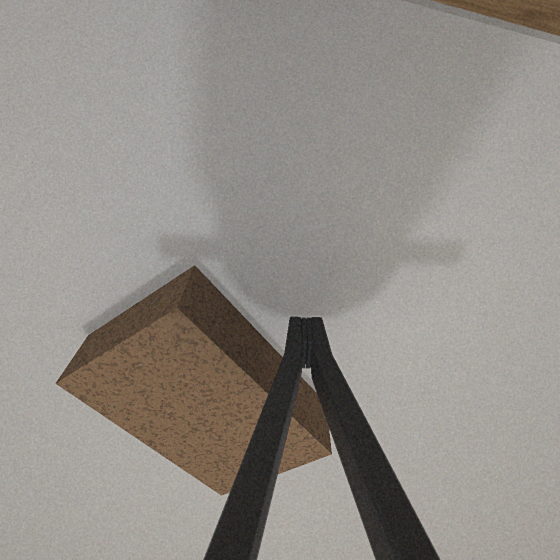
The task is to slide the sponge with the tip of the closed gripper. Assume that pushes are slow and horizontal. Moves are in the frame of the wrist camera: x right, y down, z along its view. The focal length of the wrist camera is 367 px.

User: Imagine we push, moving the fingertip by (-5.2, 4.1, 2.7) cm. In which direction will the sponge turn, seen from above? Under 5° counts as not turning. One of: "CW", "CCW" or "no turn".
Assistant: no turn

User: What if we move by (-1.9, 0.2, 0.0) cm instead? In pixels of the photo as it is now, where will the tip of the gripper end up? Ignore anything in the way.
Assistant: (257, 335)

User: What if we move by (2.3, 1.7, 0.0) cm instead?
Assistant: (362, 371)

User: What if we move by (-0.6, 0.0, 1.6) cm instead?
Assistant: (289, 325)
